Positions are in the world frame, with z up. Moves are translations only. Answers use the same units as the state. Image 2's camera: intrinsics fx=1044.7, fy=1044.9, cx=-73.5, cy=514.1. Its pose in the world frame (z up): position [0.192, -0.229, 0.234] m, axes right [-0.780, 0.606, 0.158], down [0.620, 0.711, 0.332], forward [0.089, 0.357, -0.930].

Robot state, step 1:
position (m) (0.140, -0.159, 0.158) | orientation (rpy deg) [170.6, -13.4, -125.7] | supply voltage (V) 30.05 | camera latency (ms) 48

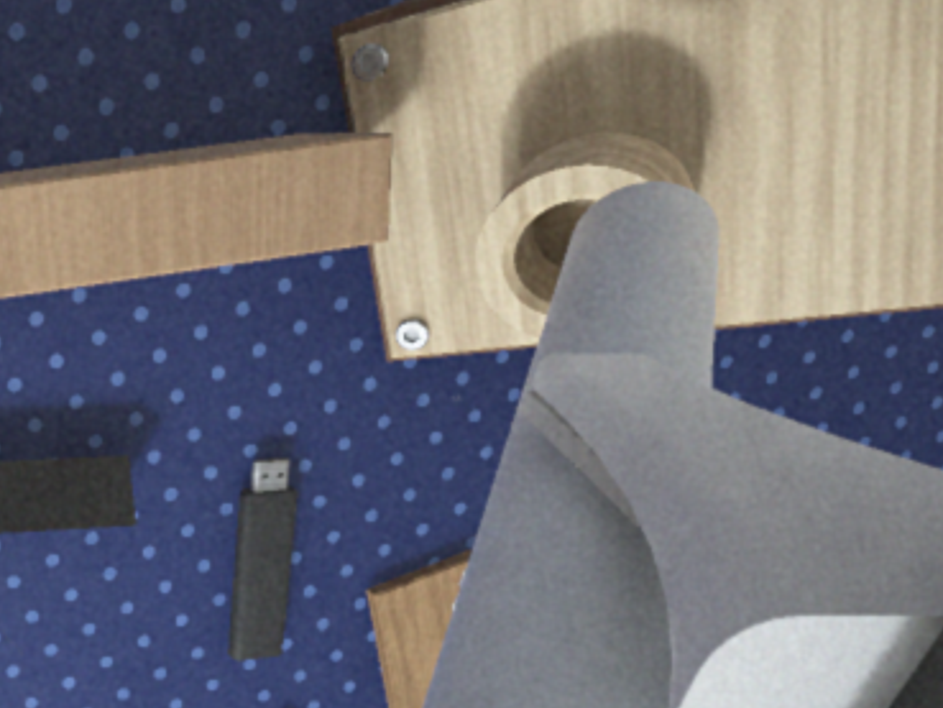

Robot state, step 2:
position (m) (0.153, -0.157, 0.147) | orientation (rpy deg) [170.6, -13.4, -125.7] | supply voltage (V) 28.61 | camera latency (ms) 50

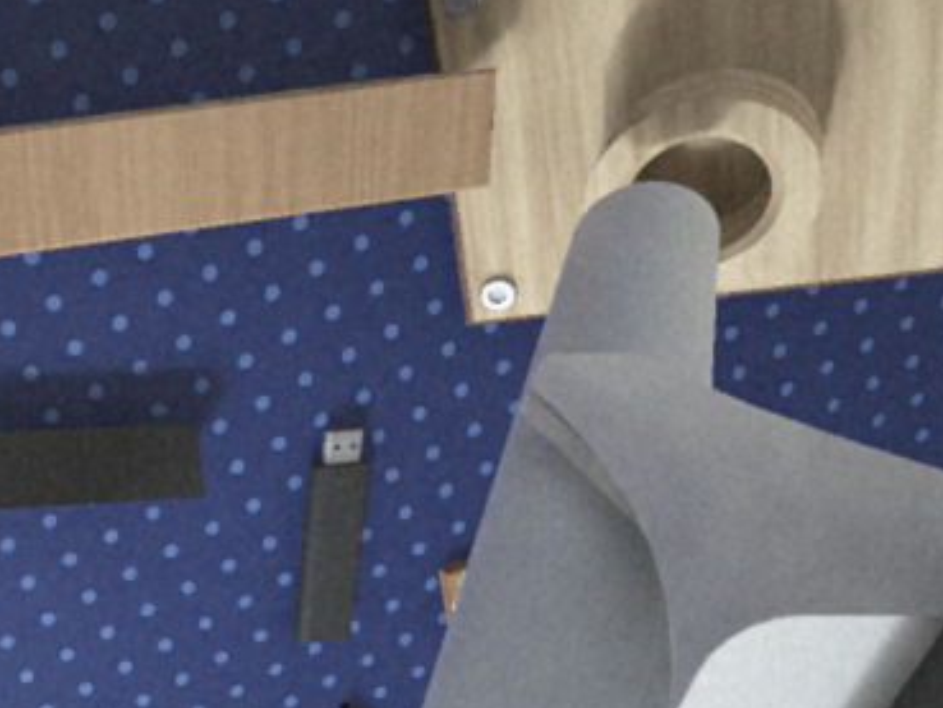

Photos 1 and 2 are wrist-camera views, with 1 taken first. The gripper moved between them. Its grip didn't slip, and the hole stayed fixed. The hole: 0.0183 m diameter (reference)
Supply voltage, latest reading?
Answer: 28.61 V
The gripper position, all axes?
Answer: (0.153, -0.157, 0.147)
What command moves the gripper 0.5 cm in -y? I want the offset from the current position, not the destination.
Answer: (0.000, -0.005, 0.000)
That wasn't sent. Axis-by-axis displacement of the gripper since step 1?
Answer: (0.013, 0.002, -0.011)
